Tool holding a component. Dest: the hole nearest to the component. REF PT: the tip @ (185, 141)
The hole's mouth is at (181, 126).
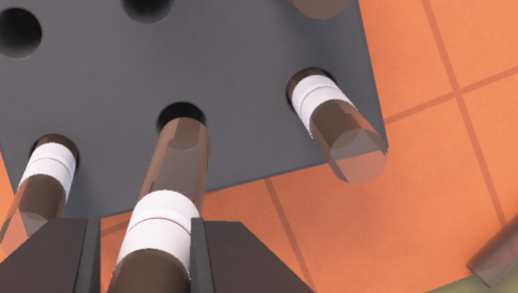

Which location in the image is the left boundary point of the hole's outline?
(156, 129)
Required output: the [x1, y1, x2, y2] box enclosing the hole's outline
[156, 102, 206, 150]
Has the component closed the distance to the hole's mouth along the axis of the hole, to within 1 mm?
no
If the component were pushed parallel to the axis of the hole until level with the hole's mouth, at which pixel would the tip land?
(180, 104)
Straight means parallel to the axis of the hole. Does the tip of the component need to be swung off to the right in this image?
No.
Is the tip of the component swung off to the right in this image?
Yes.
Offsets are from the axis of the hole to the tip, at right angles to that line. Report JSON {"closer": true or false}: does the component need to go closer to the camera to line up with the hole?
{"closer": false}
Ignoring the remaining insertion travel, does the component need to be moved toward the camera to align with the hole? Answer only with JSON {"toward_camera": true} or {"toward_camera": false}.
{"toward_camera": false}
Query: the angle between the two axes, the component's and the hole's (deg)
6 degrees
